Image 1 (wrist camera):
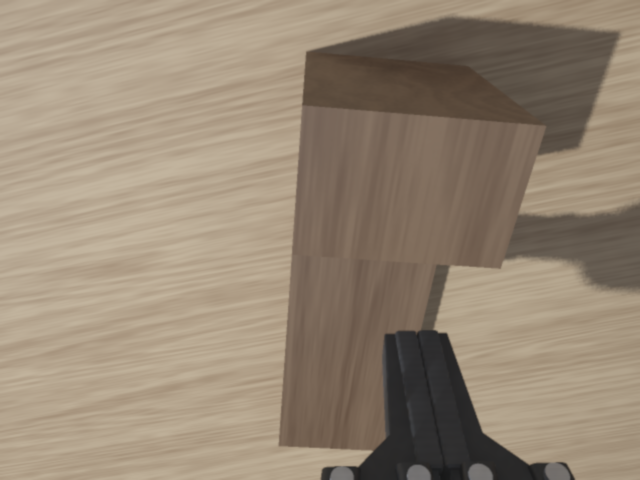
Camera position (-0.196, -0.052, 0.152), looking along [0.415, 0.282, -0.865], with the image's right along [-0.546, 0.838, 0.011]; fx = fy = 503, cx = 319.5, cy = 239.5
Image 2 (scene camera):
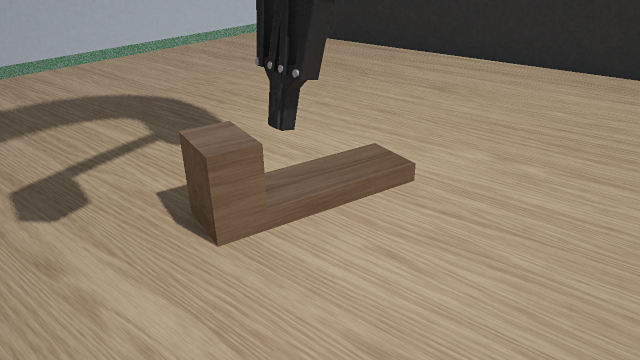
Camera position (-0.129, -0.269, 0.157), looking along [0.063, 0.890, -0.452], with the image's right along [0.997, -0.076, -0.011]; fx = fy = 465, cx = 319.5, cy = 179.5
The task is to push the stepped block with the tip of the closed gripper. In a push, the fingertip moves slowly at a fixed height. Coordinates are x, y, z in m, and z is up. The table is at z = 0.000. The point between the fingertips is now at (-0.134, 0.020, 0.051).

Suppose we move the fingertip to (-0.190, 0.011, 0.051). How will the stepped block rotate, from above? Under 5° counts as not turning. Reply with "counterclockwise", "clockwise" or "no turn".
counterclockwise

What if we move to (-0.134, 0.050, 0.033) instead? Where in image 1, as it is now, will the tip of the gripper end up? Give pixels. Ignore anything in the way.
(479, 346)

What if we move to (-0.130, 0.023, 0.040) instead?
(408, 331)
